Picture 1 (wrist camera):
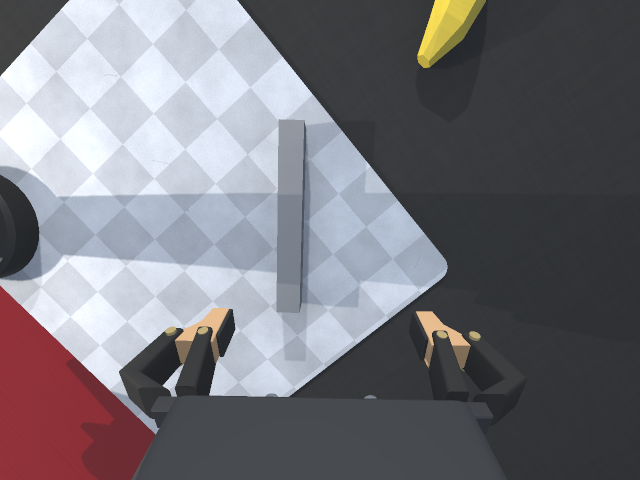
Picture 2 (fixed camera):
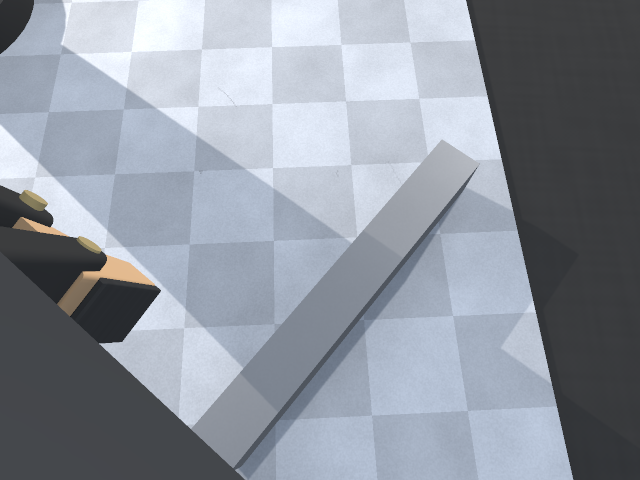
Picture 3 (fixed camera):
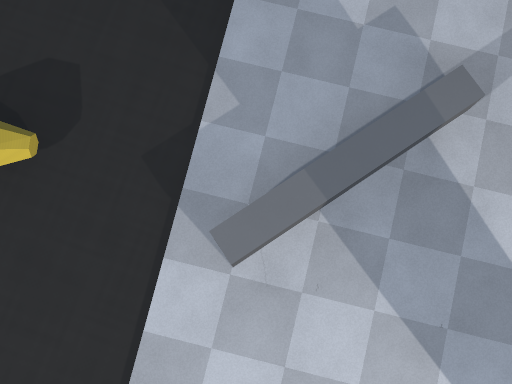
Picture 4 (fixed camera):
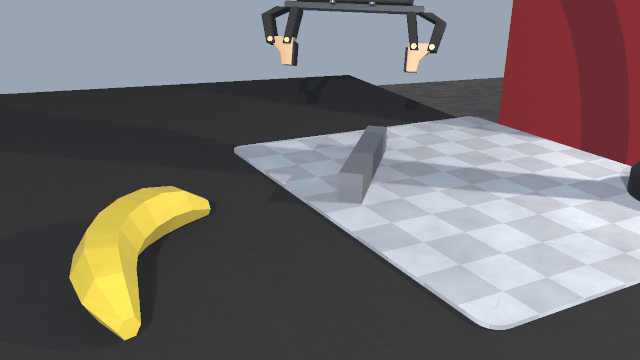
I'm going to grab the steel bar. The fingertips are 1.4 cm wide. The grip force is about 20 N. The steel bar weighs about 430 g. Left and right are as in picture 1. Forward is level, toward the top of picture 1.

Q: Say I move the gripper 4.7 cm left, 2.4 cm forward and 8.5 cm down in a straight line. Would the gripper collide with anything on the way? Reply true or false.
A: true
